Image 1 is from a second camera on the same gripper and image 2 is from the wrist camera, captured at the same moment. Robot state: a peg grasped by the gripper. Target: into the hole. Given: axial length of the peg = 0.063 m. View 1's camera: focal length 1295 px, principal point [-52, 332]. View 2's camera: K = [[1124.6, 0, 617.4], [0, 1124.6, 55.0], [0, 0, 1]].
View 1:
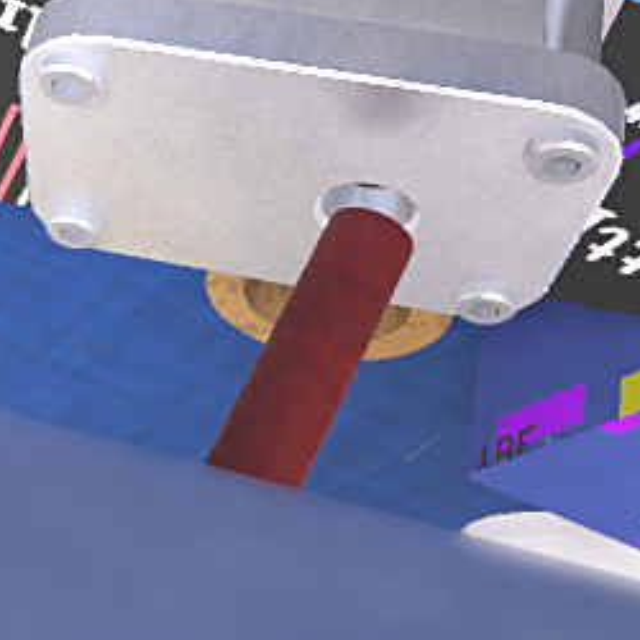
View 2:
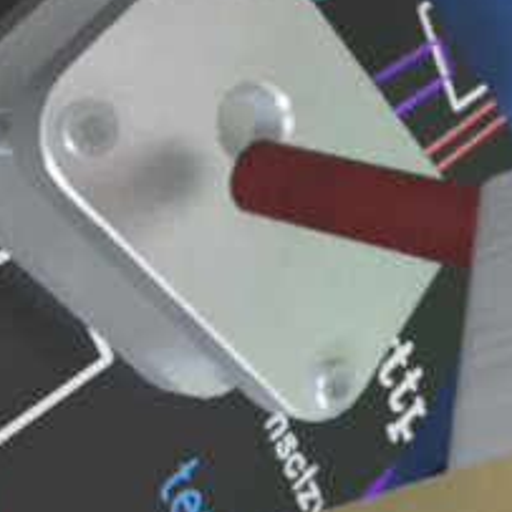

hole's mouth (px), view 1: [365, 214]
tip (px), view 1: [370, 236]
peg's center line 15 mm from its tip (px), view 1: [307, 363]
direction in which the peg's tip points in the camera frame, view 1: [0.50, -0.78, 0.37]
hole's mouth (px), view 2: [255, 123]
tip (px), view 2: [257, 176]
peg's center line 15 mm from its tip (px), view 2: [367, 202]
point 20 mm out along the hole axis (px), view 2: [374, 121]
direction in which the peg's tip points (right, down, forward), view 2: [-0.89, -0.14, 0.43]
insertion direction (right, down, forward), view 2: [-0.82, 0.05, 0.57]
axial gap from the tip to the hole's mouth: 8 mm
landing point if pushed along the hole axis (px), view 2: [213, 174]
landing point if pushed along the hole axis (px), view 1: [381, 168]
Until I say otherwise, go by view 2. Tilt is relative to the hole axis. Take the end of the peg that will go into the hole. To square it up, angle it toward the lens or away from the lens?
Away from the lens
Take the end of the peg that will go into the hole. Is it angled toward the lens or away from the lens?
Toward the lens
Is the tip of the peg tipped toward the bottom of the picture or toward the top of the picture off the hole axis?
up
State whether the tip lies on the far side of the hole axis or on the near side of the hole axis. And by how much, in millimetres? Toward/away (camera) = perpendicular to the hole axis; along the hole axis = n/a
6 mm to the near side
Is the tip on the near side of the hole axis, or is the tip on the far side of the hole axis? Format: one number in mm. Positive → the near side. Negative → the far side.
6
